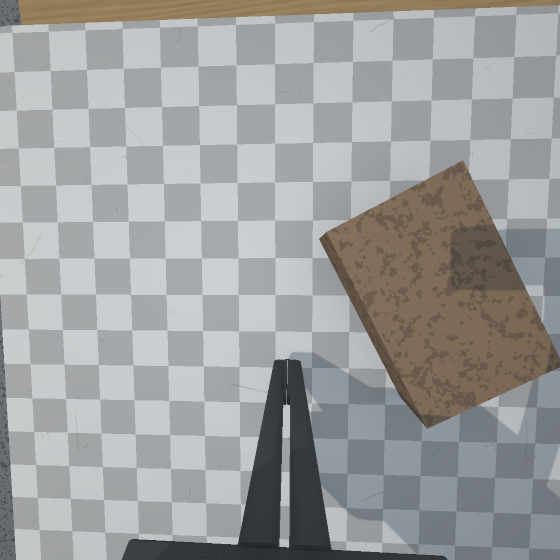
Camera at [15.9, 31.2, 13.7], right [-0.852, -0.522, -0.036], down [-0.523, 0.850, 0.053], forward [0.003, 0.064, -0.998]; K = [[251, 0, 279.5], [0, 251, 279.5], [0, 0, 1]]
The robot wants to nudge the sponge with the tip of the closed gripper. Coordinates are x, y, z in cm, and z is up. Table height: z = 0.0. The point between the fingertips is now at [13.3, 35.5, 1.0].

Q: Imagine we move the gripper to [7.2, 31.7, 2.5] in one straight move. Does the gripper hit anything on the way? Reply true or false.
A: true

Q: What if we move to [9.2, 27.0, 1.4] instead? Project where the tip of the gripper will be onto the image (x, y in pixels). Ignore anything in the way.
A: [454, 264]

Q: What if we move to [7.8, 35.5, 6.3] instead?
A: [439, 522]

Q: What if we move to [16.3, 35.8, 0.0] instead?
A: [238, 332]
